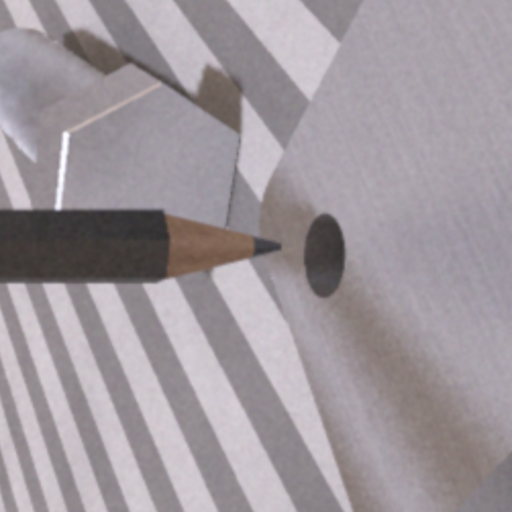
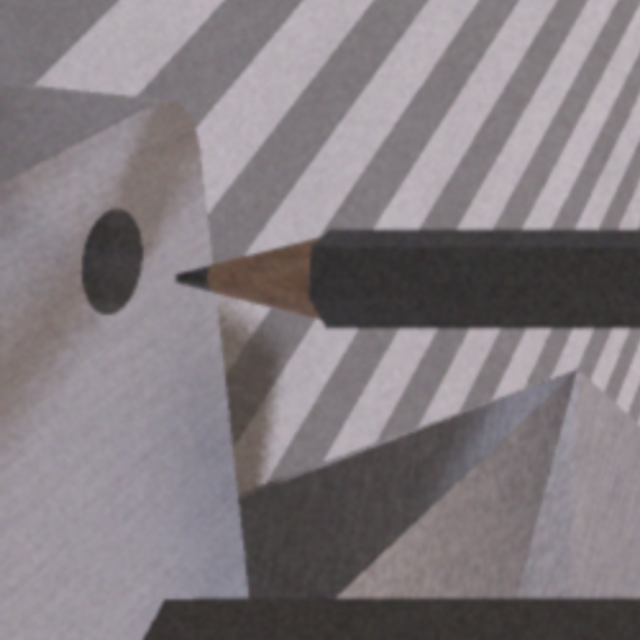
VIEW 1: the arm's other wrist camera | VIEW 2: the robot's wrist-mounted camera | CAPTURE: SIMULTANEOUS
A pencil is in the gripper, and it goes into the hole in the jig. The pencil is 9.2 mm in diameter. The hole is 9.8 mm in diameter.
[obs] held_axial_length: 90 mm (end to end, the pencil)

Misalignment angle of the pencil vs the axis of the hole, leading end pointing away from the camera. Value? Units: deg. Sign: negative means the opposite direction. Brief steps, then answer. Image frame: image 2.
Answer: If it were straight, the pencil would be seen about 62° from end-on
It's seen about 63° from end-on
Its rear end leans 63 - 62 = 1° farther from the camera, so its leading end points closer to the camera
So: -1
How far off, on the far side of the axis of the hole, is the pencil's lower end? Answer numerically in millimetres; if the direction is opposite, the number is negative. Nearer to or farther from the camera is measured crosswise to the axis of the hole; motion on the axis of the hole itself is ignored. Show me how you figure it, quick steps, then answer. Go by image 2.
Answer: Image 2: leading end at (177, 278), hole at (113, 261)
Image 1: leading end at (280, 246), hole at (324, 255)
Let g be the gap along the axis, d the offset away from image 2's camera, and s the offset downward in image 2
s ≈ 0.9 mm
In image 2 it looks 5.3 mm out along the axis: 0.87 g + 0.49 d = 5.3
In image 1 it looks -1.0 mm across the axis (down is positive): -0.97 d - 0.24 s = -1.0
Solving: g = 5.6 mm, d = 0.8 mm
So: 0.8
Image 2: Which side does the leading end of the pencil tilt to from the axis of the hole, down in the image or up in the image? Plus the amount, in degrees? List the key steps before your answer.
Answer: Leading end at (177, 278)
30 mm back along its center line: (505, 278)
If it were straight, that would be at (501, 314)
The difference has a component of 36.7 px up in the image
At about 10.97 px/mm, that's 36.7 / 10.97 = 3.3 mm
Its rear end leans asin(3.3 / 30) = 6° that way, so its leading end points down in the image
So: 6 deg down
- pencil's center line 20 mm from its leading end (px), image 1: (105, 246)
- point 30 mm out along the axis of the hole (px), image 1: (71, 253)
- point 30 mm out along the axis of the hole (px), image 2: (438, 298)
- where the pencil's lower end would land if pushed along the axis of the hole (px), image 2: (116, 271)
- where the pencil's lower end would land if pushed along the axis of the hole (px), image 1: (326, 247)
